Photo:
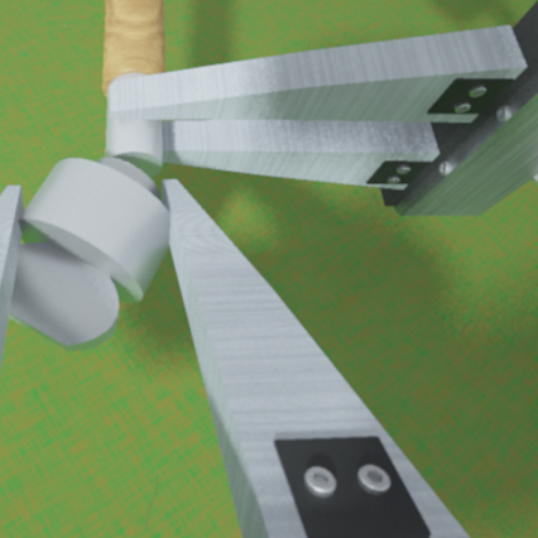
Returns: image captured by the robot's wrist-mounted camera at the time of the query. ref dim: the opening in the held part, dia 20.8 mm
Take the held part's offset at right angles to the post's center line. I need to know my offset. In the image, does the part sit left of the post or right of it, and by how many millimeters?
Left of it, 2.1 mm
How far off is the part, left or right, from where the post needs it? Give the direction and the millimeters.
2.1 mm left
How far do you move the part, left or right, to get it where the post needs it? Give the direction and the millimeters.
2.1 mm right
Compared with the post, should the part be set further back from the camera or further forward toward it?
Further back
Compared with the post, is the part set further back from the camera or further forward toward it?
Further forward
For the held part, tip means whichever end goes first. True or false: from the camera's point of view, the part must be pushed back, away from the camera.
True
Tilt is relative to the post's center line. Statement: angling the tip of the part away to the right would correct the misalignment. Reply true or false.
false
